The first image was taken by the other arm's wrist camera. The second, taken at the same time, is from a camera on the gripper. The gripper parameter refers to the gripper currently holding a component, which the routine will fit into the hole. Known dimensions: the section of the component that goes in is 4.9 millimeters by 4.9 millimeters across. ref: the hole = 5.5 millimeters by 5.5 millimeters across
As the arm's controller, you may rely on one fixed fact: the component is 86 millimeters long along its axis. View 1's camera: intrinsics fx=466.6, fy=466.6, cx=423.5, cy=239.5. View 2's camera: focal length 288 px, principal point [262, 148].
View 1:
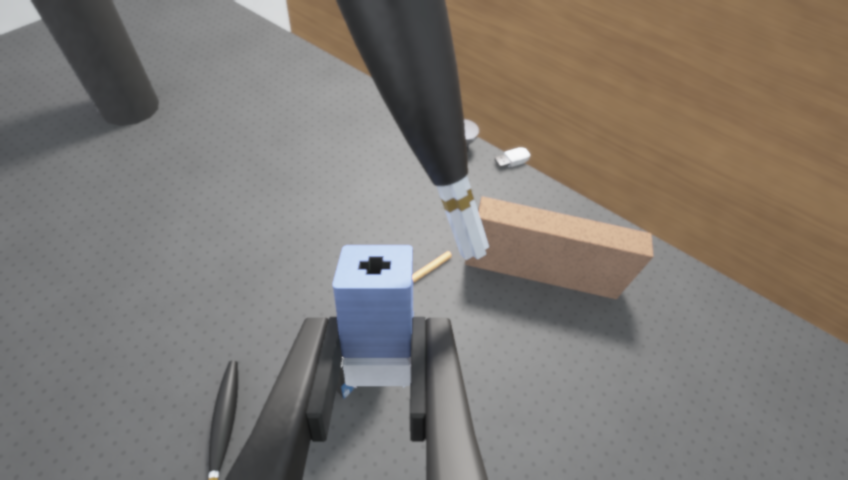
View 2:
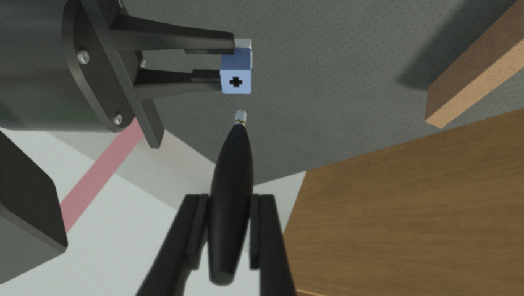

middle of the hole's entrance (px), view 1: [374, 265]
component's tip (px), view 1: [475, 251]
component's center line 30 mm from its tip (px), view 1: [421, 88]
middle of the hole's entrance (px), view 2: [235, 82]
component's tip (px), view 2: [241, 113]
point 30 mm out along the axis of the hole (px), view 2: [232, 133]
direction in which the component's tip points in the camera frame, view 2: [-0.01, -0.55, 0.83]
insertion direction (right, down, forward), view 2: [-0.01, -0.79, 0.62]
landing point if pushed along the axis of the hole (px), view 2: [241, 111]
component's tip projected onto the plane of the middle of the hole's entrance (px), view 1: [474, 260]

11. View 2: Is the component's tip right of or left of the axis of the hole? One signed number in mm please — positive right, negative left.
3.2

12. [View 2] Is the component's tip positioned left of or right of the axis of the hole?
right

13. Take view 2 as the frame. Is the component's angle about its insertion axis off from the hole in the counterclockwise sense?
Yes.

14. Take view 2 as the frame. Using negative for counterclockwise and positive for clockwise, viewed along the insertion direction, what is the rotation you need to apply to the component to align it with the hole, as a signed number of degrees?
+25.1°

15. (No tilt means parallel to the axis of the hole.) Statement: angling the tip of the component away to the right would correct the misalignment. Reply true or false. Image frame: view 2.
false

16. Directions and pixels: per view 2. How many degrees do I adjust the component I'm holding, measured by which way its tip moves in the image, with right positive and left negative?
-2.0°

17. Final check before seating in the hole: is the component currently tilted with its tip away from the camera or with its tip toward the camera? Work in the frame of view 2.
It is tilted with its tip 18.3° away from the camera.

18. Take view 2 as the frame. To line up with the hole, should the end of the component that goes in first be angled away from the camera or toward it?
toward

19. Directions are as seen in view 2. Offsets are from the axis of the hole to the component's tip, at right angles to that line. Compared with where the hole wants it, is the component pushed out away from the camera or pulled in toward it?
Pushed out

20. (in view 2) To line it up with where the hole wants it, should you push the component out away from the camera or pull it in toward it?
Pull in

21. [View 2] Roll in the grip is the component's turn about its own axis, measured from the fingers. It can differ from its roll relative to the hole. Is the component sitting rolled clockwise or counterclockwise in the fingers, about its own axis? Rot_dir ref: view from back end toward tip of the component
counterclockwise
